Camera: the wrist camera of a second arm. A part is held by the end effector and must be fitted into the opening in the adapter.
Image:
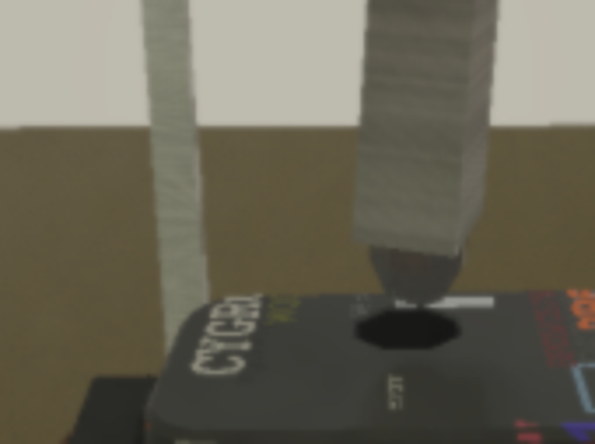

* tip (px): [415, 294]
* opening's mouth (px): [407, 327]
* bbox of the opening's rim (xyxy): [356, 307, 458, 348]
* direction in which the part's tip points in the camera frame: [-0.05, 0.98, 0.18]
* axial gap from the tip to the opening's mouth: 5.3 mm
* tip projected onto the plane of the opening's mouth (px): [417, 348]
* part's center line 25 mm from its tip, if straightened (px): [407, 22]
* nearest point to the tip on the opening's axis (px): [405, 274]

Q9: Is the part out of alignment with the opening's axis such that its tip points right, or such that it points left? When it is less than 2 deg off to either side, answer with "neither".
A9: left

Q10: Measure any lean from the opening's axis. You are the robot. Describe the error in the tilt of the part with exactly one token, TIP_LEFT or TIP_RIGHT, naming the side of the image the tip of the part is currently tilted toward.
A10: TIP_LEFT

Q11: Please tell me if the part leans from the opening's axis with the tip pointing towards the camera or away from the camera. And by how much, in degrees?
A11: towards, 1 deg

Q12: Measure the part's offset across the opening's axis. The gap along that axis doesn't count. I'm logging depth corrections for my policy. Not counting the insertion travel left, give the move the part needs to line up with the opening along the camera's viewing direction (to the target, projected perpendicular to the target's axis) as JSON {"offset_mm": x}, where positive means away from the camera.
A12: {"offset_mm": 4.9}

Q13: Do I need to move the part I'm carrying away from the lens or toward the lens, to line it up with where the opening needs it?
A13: I need to move it away from the lens.
